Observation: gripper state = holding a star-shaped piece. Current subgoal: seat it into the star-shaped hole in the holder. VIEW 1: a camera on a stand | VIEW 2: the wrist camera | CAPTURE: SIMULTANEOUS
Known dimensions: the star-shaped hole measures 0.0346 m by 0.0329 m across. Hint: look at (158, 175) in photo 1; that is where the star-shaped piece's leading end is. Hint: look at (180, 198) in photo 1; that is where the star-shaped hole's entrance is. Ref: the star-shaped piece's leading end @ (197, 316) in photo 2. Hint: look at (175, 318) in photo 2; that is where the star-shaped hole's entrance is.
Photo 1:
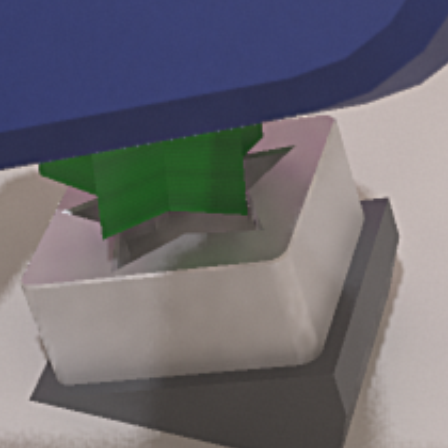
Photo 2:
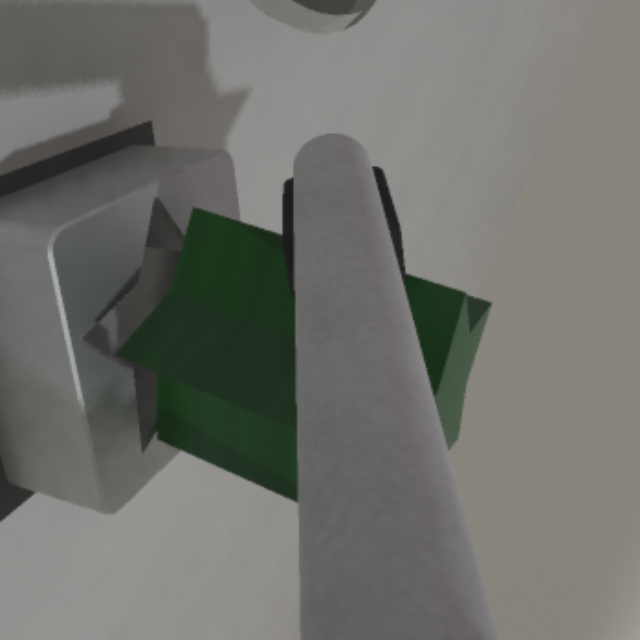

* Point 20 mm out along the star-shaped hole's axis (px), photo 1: (141, 83)
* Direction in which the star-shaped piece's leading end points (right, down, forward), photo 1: [0.08, 0.81, 0.58]
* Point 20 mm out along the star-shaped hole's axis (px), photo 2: (295, 339)
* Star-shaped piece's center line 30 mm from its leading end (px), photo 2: (393, 389)
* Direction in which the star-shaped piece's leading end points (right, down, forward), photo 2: [-0.90, -0.26, 0.36]
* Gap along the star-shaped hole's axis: 5 mm
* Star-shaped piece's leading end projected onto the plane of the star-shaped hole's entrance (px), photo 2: (168, 311)
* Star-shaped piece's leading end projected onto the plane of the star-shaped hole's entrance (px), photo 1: (167, 203)
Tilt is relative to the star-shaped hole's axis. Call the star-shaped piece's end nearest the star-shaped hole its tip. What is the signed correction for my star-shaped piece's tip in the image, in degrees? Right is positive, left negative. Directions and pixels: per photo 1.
11°
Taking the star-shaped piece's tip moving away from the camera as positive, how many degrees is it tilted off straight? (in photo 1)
5°
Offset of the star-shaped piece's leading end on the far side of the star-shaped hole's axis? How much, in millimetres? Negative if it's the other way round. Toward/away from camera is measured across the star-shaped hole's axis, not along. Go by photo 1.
0
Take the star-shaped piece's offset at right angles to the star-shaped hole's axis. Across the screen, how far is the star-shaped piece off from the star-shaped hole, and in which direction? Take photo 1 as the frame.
2 mm to the left
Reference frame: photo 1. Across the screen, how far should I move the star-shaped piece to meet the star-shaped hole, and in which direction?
2 mm to the right
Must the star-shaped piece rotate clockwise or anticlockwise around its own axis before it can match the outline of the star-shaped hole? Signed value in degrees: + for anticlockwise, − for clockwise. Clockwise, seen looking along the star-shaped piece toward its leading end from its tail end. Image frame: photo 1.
-6
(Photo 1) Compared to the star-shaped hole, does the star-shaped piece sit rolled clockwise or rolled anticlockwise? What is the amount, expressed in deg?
Anticlockwise, 6°
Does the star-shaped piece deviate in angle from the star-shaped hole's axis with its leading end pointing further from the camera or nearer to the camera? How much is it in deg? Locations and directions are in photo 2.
Nearer, 6°
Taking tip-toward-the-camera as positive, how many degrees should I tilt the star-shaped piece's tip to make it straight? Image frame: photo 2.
-6 degrees
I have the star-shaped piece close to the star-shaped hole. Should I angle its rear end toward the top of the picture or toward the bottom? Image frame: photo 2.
Top
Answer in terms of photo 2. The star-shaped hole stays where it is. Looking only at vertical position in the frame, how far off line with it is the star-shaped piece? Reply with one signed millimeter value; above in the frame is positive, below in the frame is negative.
+1 mm
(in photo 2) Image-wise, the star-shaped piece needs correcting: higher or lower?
Lower
